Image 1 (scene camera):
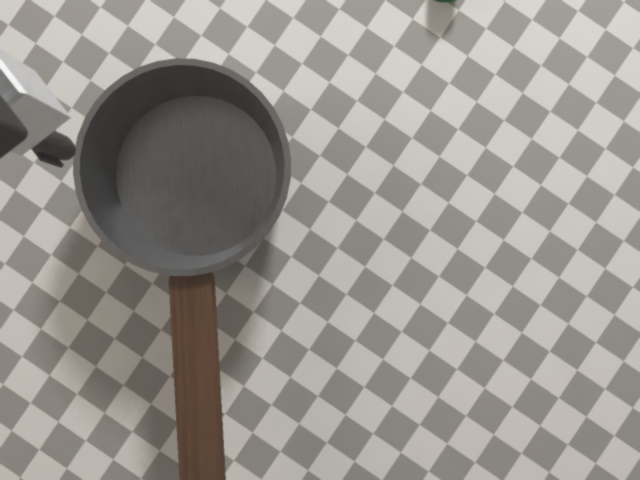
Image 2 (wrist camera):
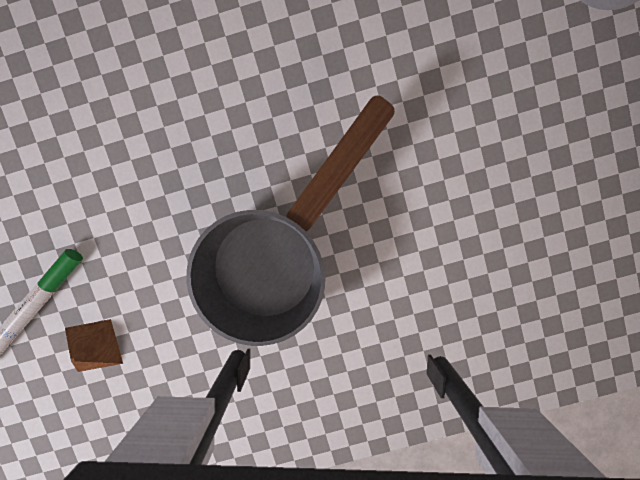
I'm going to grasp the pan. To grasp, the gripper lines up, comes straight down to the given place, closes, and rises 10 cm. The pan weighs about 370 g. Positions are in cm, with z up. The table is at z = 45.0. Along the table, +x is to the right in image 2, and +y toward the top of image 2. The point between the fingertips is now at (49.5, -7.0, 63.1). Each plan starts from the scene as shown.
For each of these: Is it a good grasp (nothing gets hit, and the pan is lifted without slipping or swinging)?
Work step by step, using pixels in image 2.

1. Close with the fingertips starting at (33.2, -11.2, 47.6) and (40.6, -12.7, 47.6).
Open fingertips: (145, 324) and (229, 340)
Their height above the table: 2.6 cm
Way in: clear.
Between the pads: nothing. They close 0.8 cm to the side of it.
Answer: No.

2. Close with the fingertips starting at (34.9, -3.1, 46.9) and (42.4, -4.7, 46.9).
Open fingertips: (163, 232) and (248, 250)
Their height above the table: 1.9 cm
Way in: clear.
The fingers overlap it by 2.9 cm from their tips.
Width at the pads: 0.9 cm
Once gripped, the pads press on it about 15° from head-on.
Weight: about 370 g
Center of mass: (268, 262), 5.4 cm horizontally from the middle of where it's gripped
That's more twist than the pads can resist.
Answer: No.
